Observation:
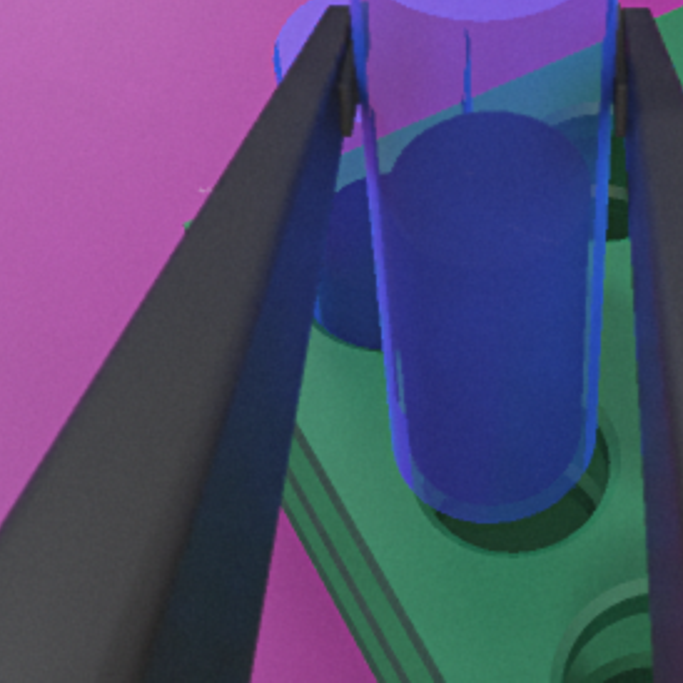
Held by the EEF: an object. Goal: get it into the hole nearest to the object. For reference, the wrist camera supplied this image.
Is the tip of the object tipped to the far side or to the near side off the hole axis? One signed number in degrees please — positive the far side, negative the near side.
0
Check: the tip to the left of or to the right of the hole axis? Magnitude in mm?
2.9 mm left
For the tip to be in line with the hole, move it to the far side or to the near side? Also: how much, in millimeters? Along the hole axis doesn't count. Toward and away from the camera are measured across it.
9.6 mm to the far side
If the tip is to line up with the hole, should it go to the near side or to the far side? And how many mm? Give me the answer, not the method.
9.6 mm to the far side
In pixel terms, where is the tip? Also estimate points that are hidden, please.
(494,433)
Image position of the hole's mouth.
(515,459)
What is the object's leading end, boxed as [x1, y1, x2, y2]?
[403, 356, 585, 517]
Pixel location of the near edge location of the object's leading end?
(495,517)
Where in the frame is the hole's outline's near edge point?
(517,547)
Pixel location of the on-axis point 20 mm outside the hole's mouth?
(515,383)
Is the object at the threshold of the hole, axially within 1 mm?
no
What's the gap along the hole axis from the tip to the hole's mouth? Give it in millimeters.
23.1 mm
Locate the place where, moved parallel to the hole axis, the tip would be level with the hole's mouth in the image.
(496,520)
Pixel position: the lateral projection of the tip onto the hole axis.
(515,370)
